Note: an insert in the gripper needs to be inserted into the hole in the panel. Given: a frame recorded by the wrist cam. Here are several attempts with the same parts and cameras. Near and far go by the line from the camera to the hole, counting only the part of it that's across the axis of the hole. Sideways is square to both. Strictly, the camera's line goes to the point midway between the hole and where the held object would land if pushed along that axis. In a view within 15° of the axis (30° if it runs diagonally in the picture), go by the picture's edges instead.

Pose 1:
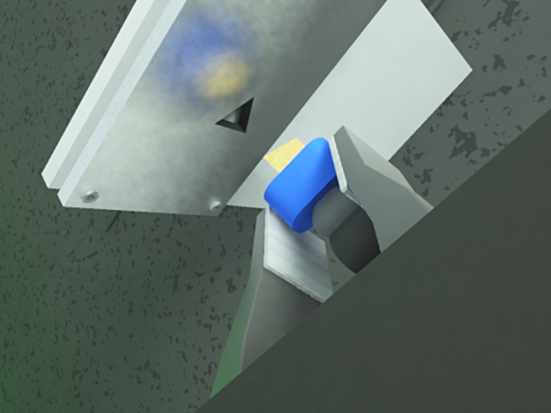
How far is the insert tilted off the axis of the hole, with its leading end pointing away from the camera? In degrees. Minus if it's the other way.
-3

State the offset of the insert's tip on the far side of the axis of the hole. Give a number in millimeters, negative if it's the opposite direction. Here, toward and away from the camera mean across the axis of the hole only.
5.4

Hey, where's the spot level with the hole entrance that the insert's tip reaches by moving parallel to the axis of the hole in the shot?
(250, 121)

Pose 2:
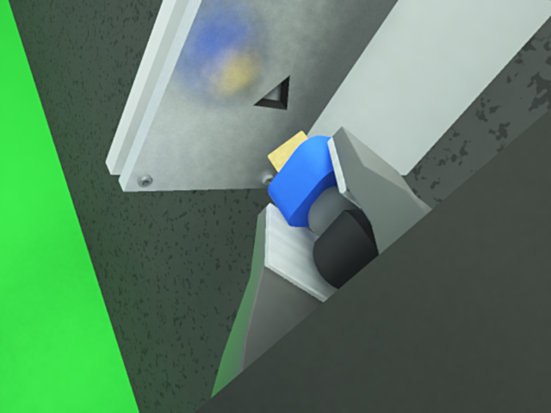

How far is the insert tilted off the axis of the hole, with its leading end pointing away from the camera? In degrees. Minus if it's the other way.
0

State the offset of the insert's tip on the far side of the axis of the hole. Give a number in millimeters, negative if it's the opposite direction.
3.1

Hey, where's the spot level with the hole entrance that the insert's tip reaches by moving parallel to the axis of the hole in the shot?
(264, 114)

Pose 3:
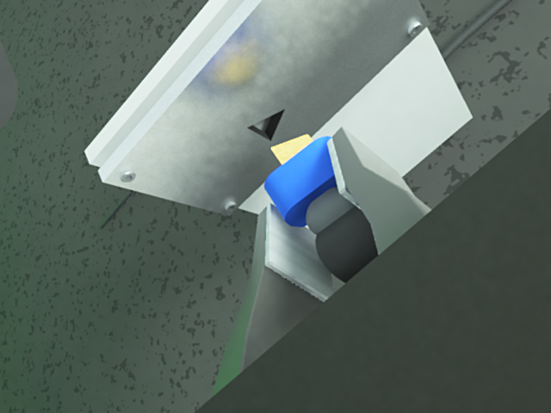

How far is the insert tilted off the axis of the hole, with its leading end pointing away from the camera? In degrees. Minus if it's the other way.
0

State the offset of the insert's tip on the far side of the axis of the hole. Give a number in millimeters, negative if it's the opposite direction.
-9.1

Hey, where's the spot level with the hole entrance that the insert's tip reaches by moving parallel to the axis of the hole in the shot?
(261, 110)

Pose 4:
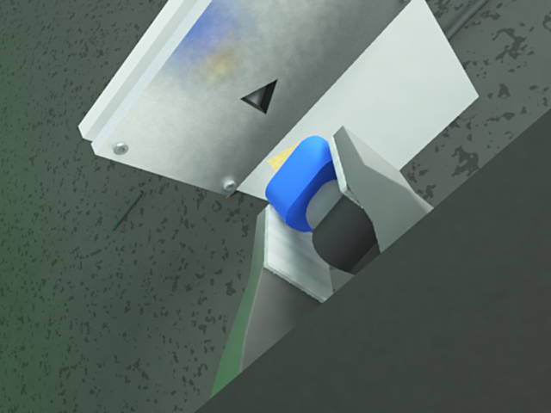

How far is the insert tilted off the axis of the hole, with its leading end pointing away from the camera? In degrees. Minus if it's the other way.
10

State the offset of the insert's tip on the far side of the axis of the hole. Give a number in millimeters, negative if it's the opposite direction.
1.6

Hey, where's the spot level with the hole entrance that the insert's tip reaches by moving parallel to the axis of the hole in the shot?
(250, 110)

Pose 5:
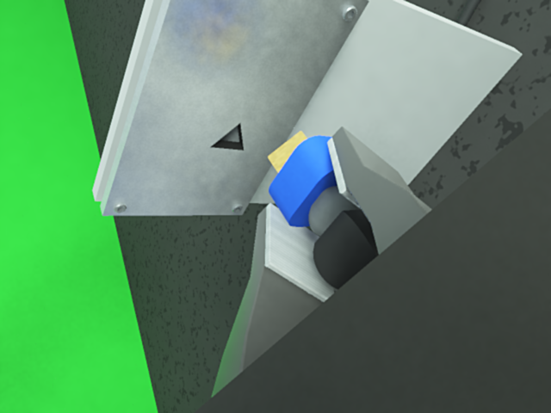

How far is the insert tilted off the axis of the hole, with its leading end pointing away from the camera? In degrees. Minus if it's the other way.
-5

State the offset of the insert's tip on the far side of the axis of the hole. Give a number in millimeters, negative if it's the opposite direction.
-15.9

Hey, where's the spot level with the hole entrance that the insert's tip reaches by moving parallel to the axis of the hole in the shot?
(254, 92)

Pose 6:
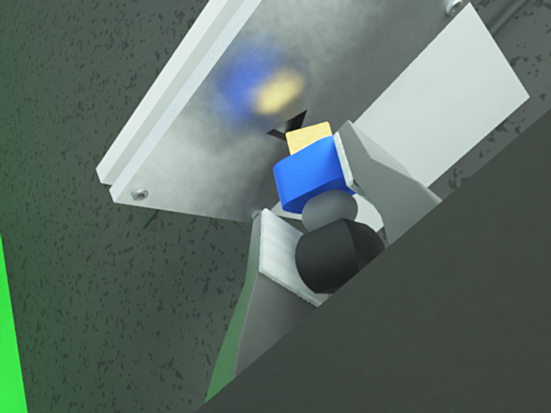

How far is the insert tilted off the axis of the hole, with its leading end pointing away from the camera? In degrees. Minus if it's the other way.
-6

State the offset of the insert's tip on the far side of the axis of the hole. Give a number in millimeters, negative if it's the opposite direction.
-1.6

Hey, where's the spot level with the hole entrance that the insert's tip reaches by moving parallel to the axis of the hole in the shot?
(297, 119)

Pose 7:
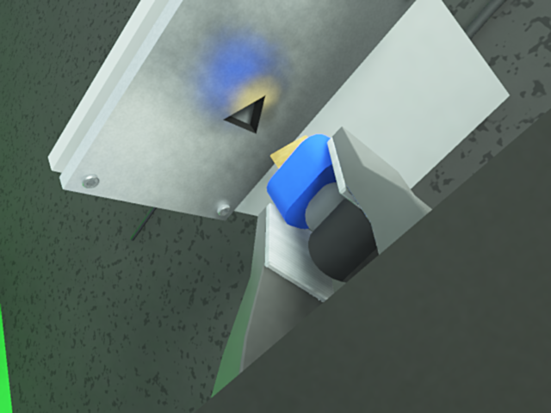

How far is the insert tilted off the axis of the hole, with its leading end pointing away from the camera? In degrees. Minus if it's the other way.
4

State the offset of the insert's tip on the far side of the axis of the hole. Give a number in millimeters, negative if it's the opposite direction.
13.0

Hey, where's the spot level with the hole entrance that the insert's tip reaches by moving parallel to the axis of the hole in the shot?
(275, 130)

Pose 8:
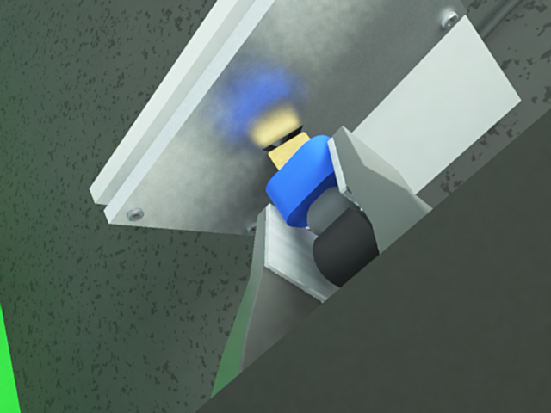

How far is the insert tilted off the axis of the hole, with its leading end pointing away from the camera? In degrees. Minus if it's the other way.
0

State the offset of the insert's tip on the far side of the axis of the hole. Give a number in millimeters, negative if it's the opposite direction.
0.0

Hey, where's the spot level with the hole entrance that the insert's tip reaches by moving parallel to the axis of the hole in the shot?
(285, 144)
